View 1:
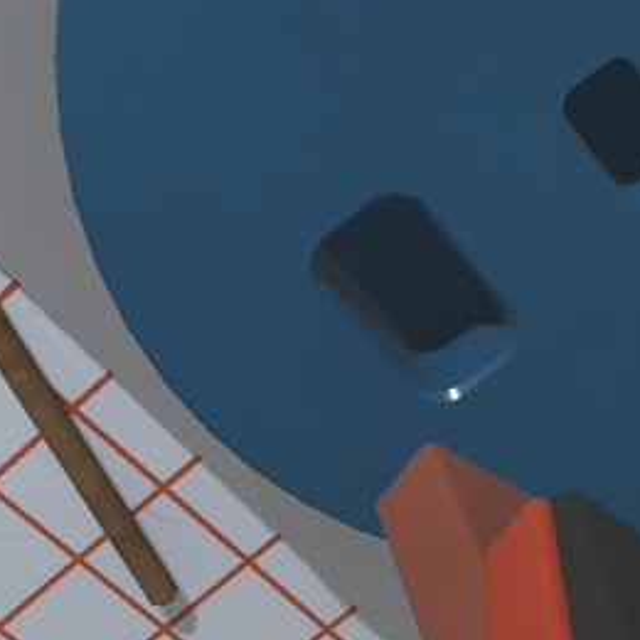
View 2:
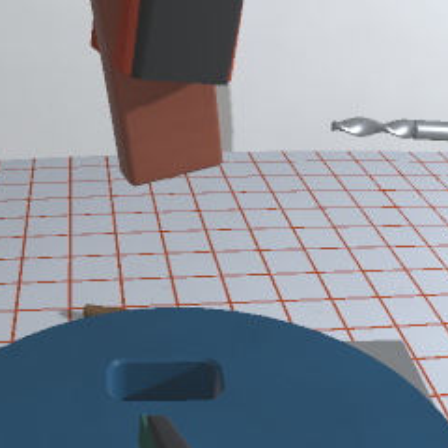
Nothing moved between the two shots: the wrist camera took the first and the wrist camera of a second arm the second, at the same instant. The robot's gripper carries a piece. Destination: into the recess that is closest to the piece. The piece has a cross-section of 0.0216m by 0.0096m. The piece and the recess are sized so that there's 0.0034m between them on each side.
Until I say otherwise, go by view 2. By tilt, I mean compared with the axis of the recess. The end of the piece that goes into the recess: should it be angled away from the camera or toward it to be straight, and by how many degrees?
Toward the camera, 4°
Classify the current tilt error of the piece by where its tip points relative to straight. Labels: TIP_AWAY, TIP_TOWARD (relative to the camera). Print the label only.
TIP_AWAY
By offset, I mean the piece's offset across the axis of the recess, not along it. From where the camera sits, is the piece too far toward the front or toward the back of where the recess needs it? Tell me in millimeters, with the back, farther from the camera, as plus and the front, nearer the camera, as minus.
-1 mm
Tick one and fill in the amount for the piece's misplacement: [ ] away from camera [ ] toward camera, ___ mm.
Toward camera, 1 mm
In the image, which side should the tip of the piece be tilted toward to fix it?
Left
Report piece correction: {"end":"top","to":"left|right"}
{"end":"top","to":"right"}
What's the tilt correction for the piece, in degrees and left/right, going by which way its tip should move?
7° left
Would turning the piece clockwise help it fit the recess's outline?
Yes.
